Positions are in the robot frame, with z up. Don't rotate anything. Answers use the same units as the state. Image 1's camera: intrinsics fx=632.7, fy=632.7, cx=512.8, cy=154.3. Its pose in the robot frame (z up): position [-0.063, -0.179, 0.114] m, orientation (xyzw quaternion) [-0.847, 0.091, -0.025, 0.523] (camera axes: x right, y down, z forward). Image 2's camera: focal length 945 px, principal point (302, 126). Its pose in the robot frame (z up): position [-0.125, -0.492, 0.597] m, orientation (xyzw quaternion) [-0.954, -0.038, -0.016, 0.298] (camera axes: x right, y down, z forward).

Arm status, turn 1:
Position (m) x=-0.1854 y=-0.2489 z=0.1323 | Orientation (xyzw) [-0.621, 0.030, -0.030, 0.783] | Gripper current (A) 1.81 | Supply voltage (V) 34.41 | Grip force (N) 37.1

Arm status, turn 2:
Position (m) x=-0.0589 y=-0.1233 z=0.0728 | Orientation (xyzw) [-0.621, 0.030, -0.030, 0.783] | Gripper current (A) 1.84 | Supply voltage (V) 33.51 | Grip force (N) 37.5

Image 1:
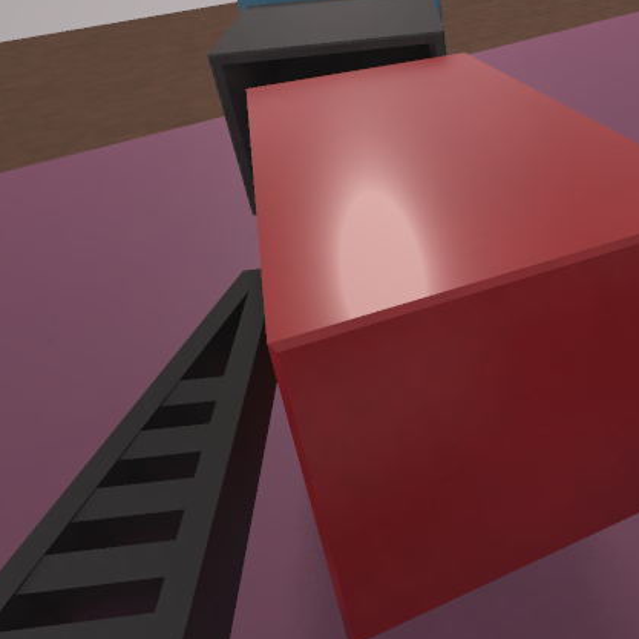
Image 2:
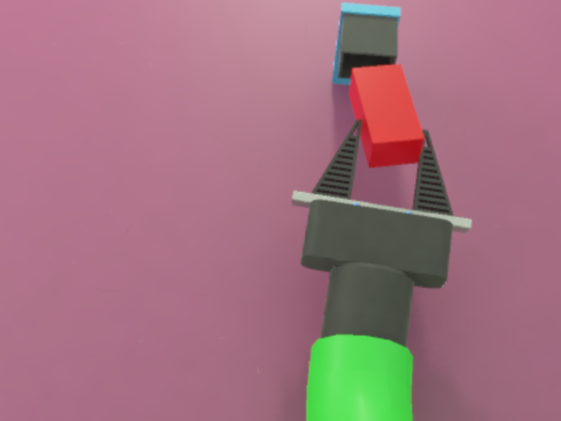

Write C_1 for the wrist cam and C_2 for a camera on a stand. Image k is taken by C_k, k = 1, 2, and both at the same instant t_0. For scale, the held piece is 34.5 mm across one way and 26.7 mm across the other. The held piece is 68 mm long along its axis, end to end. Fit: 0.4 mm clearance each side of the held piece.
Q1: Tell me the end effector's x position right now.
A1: -0.0589
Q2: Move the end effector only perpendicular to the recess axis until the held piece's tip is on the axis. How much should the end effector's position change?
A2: x=-0.0055 y=0.0000 z=0.0000
